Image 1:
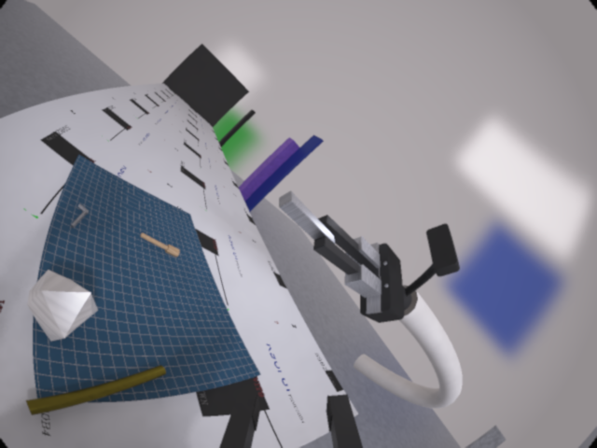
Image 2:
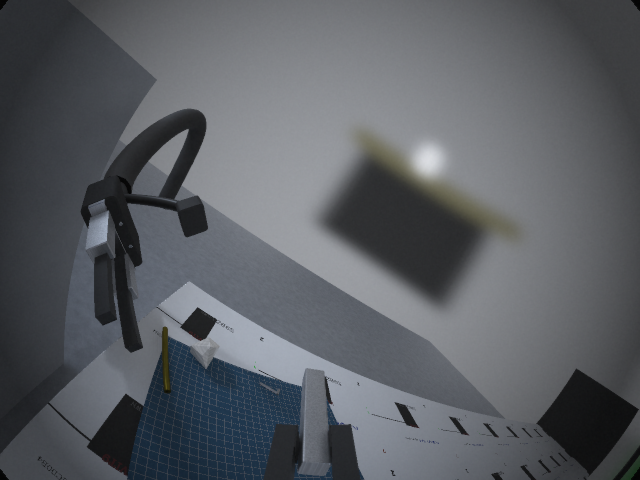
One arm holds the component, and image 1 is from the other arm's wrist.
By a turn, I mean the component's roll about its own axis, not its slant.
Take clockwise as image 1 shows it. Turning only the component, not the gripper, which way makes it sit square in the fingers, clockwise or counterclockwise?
clockwise
